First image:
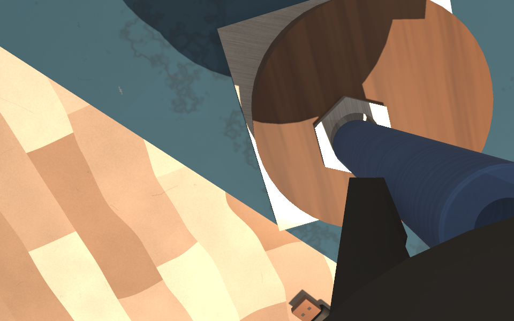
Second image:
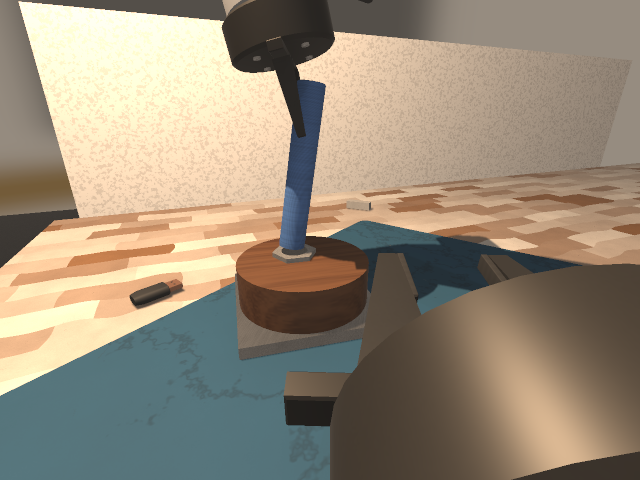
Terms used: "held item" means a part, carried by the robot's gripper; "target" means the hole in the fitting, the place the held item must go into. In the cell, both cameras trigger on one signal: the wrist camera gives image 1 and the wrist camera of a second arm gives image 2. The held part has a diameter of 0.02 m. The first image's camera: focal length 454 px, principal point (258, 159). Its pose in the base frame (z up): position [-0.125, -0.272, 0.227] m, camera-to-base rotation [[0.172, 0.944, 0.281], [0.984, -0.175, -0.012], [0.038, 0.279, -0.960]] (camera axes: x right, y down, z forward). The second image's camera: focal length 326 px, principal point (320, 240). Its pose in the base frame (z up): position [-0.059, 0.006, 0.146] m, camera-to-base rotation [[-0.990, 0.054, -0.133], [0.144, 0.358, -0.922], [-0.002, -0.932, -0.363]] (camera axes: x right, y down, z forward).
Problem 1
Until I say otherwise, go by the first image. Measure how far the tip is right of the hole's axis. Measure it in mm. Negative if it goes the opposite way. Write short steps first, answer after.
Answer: Tip at (357, 144), hole at (355, 137)
Gap along the axis ≈ 4.2 mm
Pushed straight in, it lands at (354, 141)
Its miss has a component of 0.3 px left
Scale that way ≈ 2.38 px/mm
Offset = 0.3 / 2.38 = 0.1 mm
Answer: -0.1
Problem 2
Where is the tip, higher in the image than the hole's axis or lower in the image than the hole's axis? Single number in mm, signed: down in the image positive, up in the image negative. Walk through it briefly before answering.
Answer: Tip at (357, 144), hole at (355, 137)
Gap along the axis ≈ 4.2 mm
Pushed straight in, it lands at (354, 141)
Its miss has a component of 4.4 px down in the image
Scale that way ≈ 2.33 px/mm
Offset = 4.4 / 2.33 = 1.9 mm
Answer: 1.9
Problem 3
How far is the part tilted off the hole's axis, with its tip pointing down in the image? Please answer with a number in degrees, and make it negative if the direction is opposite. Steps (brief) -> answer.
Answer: Tip at (357, 144)
50 mm back along its center line: (389, 162)
If it were straight, that would be at (398, 184)
The difference has a component of 22.2 px up in the image
At about 3.16 px/mm, that's 22.2 / 3.16 = 7.0 mm
Its tail end leans asin(7.0 / 50) = 8° that way, so its tip points down in the image
Answer: 8
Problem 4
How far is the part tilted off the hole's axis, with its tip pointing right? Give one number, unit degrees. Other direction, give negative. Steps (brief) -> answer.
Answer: Tip at (357, 144)
50 mm back along its center line: (389, 162)
If it were straight, that would be at (398, 184)
The difference has a component of 10.2 px left
At about 3.27 px/mm, that's 10.2 / 3.27 = 3.1 mm
Its tail end leans asin(3.1 / 50) = 4° that way, so its tip points right
Answer: 4
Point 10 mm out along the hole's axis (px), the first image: (361, 143)
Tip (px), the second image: (291, 245)
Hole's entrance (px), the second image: (294, 250)
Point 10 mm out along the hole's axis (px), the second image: (294, 238)
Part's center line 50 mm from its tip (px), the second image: (299, 182)
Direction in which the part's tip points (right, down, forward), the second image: [-0.14, 0.94, 0.30]
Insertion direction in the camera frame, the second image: [0.00, 0.93, 0.36]
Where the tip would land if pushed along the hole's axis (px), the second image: (292, 250)
